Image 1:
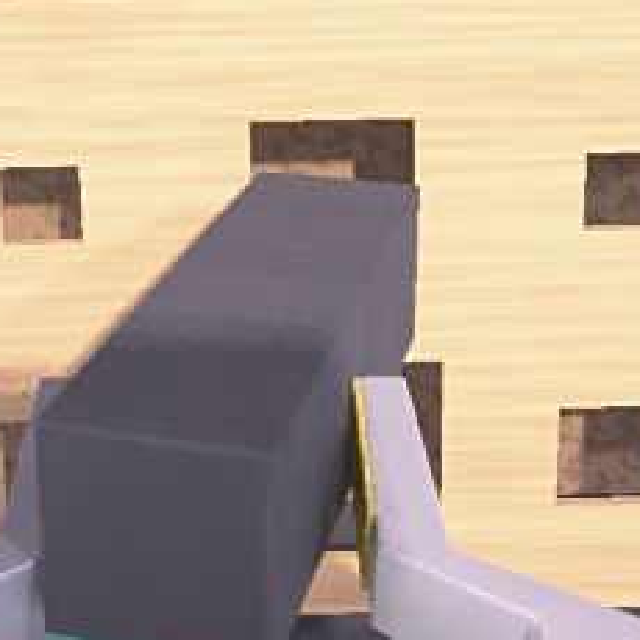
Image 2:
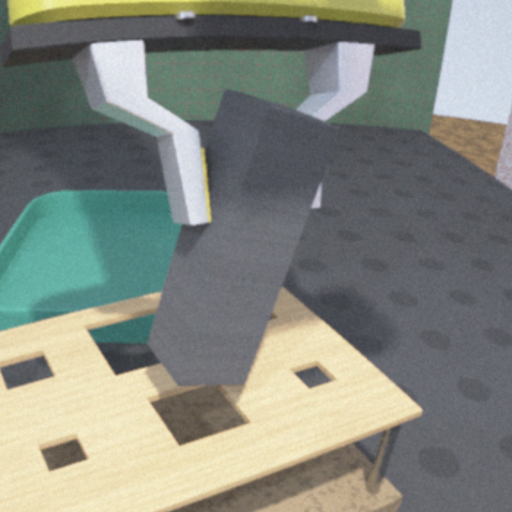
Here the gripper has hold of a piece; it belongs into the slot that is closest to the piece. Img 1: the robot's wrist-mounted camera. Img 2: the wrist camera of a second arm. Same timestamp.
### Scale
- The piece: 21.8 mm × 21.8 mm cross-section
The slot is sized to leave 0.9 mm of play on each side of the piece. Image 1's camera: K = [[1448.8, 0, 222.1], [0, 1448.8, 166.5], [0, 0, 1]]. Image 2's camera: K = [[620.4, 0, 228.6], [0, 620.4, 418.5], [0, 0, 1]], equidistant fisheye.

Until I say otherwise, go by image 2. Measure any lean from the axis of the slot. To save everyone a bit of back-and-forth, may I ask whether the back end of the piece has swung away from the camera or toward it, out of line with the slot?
Away
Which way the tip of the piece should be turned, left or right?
It should be turned to the right.
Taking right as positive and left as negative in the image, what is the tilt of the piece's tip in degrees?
-14.4°
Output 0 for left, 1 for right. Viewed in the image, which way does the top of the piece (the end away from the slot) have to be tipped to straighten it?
0
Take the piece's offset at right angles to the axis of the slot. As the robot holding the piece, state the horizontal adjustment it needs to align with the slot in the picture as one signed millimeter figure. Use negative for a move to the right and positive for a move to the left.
-1.3 mm
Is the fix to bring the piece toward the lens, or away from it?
Toward the lens, 3.1 mm.
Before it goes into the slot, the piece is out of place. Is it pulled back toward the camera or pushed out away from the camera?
Pushed out
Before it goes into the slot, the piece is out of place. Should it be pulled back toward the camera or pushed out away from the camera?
Pulled back
